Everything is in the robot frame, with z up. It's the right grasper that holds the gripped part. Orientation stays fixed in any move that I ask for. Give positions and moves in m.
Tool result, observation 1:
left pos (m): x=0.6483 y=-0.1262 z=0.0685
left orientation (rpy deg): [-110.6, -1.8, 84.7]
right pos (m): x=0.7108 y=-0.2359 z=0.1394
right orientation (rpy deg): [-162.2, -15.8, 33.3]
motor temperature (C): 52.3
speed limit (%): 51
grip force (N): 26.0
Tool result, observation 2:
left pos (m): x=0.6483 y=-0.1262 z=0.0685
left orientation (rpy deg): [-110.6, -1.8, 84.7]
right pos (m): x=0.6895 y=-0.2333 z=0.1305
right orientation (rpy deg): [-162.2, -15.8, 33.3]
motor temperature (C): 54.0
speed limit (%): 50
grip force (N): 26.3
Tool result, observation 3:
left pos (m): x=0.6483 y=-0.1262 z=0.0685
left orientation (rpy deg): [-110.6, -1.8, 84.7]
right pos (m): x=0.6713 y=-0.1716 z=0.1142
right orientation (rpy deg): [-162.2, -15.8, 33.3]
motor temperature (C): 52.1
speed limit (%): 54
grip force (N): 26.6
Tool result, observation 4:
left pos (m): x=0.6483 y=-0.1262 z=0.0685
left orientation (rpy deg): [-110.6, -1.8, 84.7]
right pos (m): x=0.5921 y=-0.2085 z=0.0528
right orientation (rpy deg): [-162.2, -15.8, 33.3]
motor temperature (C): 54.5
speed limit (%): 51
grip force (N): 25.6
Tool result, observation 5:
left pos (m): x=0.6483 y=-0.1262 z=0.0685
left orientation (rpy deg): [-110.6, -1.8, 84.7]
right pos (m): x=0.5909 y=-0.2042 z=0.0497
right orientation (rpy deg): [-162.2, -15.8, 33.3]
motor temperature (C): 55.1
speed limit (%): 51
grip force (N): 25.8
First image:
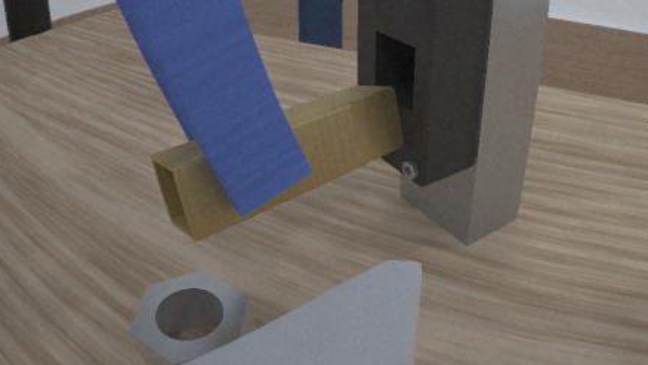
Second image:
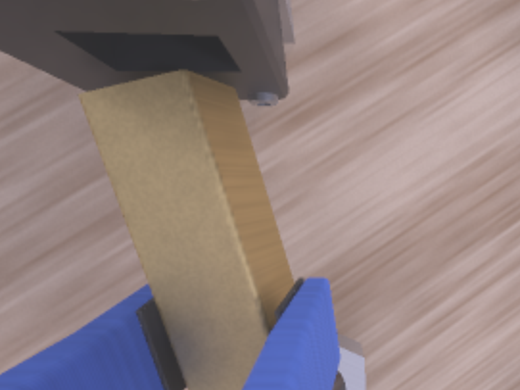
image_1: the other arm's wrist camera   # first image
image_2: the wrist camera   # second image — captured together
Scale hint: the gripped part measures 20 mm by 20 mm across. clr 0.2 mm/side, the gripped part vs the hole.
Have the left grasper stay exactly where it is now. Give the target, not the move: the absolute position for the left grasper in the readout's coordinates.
x=0.6483 y=-0.1262 z=0.0685
